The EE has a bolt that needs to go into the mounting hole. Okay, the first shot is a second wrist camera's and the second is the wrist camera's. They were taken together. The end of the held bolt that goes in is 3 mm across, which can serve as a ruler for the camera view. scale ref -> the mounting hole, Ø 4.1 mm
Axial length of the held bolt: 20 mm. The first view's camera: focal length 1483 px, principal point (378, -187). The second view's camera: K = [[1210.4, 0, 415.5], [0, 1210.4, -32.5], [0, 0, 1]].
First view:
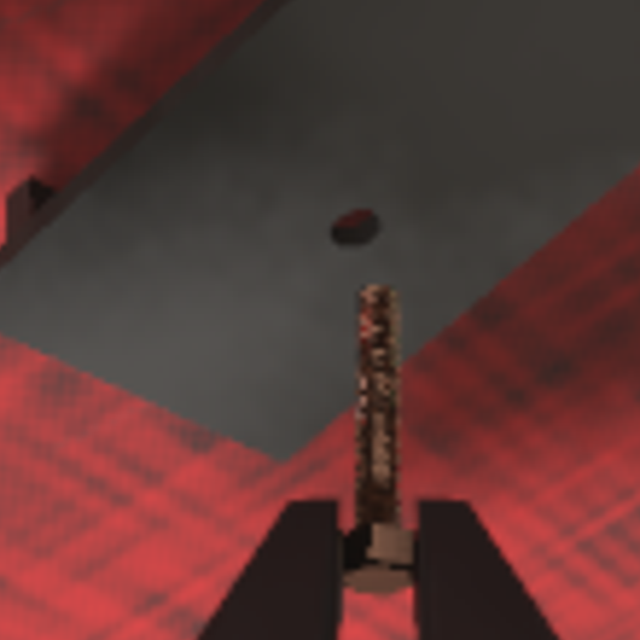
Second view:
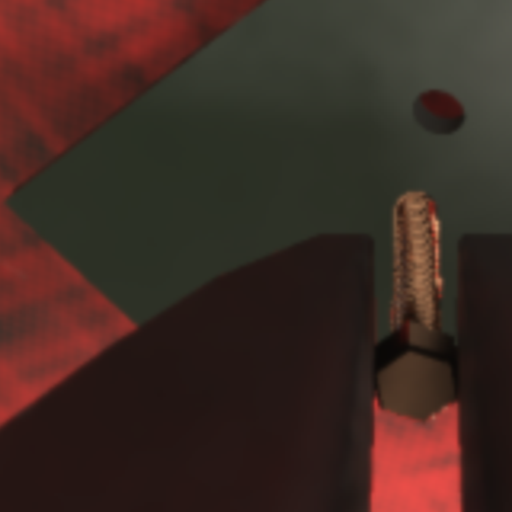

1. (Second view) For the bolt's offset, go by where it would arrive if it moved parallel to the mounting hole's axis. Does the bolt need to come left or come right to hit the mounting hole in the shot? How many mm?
Left, 1.0 mm
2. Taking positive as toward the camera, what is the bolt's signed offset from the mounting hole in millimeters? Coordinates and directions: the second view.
-2.1 mm
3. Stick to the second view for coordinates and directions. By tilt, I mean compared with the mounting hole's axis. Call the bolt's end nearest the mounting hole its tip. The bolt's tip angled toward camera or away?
away
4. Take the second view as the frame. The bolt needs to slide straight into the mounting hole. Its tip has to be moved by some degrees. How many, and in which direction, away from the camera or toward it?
14.1 degrees, toward the camera.
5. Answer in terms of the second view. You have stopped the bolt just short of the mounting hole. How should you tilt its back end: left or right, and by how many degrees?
Left, 10.1°
